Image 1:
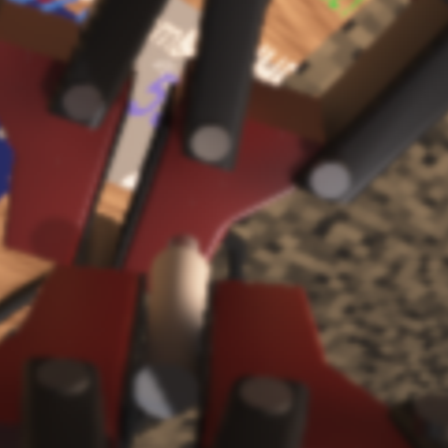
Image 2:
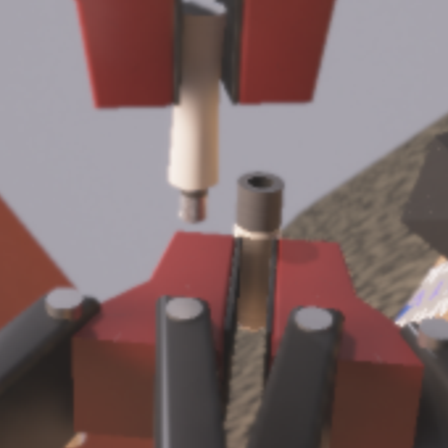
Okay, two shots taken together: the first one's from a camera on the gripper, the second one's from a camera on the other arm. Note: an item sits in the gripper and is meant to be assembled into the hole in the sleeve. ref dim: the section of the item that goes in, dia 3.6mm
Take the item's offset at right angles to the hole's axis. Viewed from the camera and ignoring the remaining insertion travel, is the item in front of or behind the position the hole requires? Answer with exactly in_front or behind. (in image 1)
in_front
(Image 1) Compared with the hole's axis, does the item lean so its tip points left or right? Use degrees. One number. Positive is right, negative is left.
0
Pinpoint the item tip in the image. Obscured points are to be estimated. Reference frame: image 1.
[182, 246]
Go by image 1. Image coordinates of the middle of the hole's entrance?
[79, 326]
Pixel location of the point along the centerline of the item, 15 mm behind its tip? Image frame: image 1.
[175, 316]
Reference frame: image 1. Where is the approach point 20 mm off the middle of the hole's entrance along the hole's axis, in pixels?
[57, 426]
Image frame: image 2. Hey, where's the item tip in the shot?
[193, 217]
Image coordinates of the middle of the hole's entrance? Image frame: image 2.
[260, 182]
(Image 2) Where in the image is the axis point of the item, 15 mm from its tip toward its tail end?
[196, 111]
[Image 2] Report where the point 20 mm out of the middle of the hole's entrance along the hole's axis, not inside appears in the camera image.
[268, 53]
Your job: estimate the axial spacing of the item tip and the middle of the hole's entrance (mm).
2.3 mm
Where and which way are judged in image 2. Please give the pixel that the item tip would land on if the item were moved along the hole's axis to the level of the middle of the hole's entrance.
[192, 232]
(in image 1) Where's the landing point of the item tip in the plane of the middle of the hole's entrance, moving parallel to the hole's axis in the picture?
[183, 236]
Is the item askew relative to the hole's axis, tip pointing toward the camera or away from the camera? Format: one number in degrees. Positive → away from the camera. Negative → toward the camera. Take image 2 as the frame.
0
